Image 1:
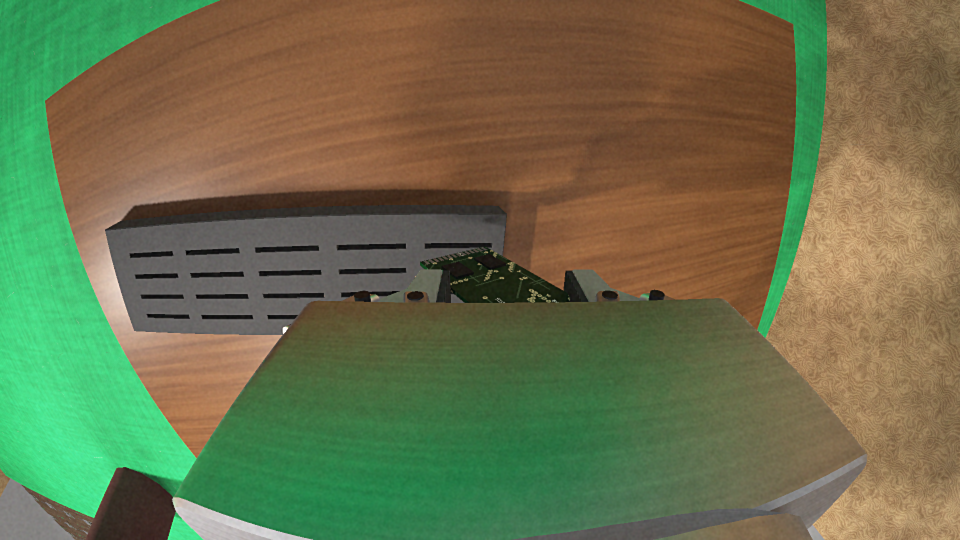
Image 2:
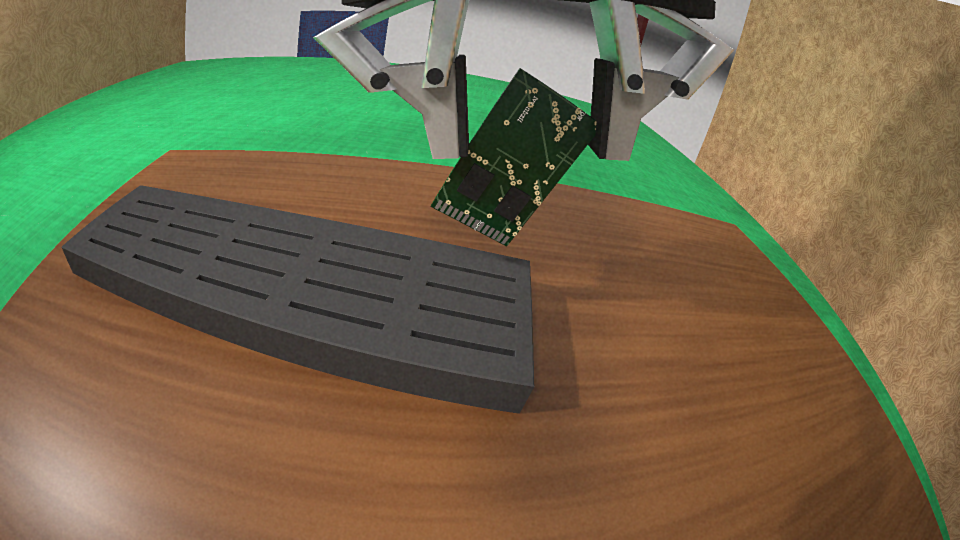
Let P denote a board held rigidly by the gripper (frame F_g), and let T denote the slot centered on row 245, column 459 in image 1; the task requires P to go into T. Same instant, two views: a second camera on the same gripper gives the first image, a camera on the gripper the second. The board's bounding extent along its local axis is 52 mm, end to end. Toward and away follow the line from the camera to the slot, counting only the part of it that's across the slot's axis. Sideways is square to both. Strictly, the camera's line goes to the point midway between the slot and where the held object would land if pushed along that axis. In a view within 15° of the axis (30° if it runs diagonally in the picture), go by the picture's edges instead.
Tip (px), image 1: (453, 255)
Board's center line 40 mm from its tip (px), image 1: (514, 296)
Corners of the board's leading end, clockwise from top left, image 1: (419, 261), (484, 246), (484, 249), (419, 265)
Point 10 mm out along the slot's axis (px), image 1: (463, 253)
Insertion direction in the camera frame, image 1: [-0.22, -0.40, 0.89]
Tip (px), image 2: (469, 226)
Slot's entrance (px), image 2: (474, 271)
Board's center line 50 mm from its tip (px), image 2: (558, 103)
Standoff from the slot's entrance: 17 mm
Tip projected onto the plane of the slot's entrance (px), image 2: (461, 265)
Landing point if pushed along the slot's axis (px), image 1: (447, 241)

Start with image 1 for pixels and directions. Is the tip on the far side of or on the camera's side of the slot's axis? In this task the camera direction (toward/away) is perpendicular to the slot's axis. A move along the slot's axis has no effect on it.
Camera's side

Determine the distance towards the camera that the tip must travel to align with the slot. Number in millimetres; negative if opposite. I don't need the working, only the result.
-4

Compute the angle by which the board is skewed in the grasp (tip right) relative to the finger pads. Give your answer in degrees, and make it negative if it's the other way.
-33

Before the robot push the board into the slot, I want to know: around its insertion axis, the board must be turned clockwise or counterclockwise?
Clockwise

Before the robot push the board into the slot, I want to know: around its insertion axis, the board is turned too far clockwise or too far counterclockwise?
Too far counterclockwise

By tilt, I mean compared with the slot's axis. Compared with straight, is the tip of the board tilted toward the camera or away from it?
The tip is tilted 8° toward the camera.

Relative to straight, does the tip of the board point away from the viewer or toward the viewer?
toward
